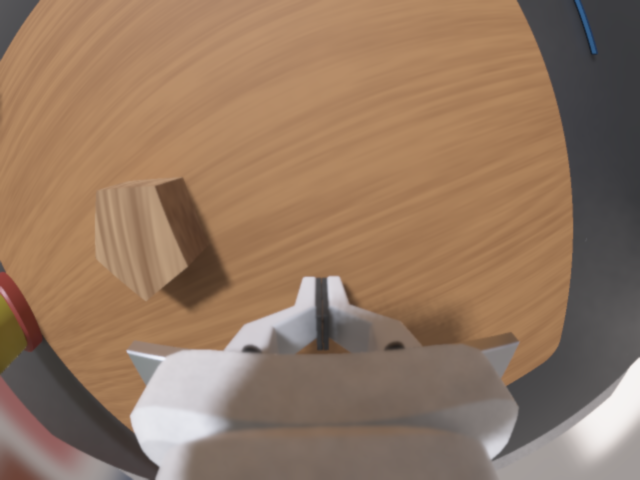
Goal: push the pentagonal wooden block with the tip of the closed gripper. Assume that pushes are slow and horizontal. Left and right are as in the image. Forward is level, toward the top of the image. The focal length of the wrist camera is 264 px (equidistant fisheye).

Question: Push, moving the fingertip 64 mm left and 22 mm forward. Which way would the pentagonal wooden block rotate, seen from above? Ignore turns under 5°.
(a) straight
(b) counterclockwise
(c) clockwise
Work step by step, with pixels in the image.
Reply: The push goes from [321, 293] to [177, 245].
In the image, it goes mostly left.
The center of mass is at [146, 233].
The push's line passes through the center of mass.
Pushing left, through the center of mass, slides it with almost no turn.
Answer: a
